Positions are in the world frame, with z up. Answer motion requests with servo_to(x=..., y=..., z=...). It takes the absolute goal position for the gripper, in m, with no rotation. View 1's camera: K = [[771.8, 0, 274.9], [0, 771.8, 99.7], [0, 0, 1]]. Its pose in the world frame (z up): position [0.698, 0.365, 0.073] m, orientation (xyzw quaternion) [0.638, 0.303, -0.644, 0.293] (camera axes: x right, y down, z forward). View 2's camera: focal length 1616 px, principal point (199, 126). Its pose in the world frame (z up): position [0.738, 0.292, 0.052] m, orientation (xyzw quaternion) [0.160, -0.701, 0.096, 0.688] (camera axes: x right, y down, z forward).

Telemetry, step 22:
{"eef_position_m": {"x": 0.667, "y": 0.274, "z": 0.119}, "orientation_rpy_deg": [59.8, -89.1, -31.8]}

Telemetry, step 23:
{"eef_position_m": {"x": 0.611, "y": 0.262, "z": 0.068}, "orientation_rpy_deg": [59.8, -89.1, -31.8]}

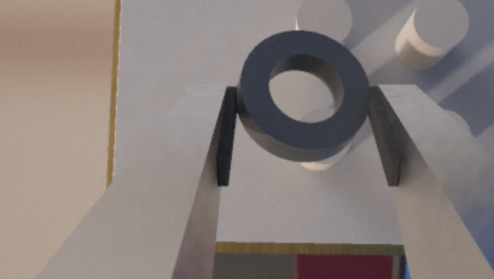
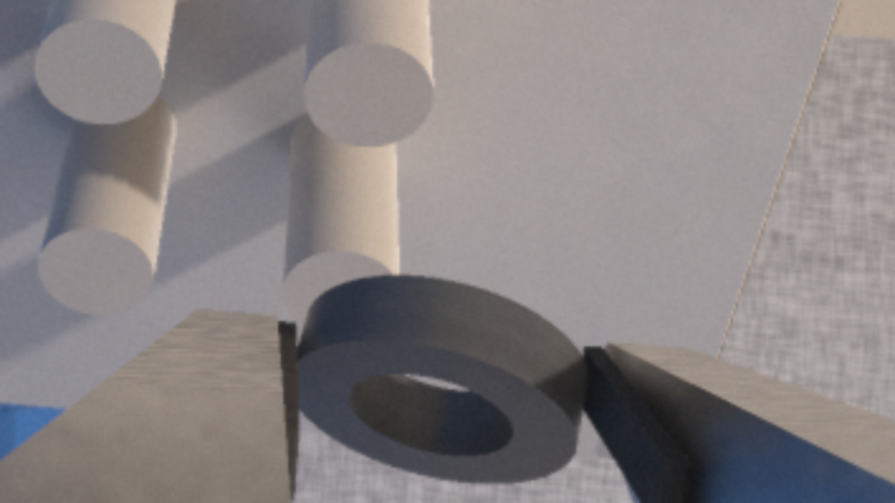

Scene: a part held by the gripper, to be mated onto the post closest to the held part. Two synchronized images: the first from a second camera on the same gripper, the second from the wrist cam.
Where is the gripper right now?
{"x": 0.611, "y": 0.262, "z": 0.068}

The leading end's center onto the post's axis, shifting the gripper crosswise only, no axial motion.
servo_to(x=0.613, y=0.261, z=0.062)

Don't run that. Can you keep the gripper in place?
servo_to(x=0.611, y=0.262, z=0.068)
